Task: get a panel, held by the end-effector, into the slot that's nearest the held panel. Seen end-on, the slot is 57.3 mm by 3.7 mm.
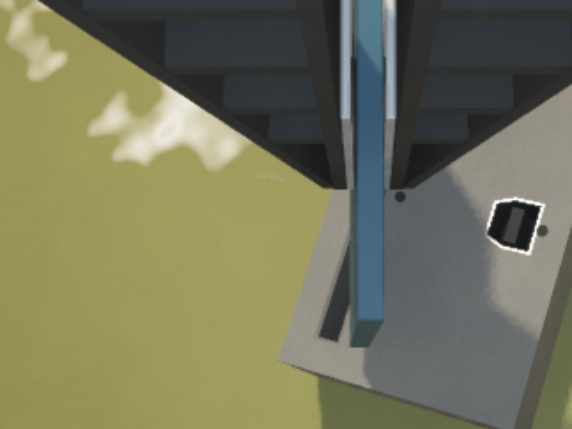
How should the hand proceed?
Swing the panel's tail end 17° left and 6° up in the image, pivoting on its leading end. Roll it 17° clockwise, as seen from its tail end. Shift the panel 1.8 mm up in the image. Then guide it straight in.

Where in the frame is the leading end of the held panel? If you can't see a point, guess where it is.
[358, 185]

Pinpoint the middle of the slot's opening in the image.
[374, 190]

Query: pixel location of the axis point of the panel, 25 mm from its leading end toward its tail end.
[363, 148]

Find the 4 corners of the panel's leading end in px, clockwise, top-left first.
[349, 29], [367, 30], [368, 347], [349, 347]

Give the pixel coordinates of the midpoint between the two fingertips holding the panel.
[368, 128]

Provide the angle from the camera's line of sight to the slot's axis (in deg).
23

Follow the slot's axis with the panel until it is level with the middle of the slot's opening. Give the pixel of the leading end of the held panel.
[372, 200]
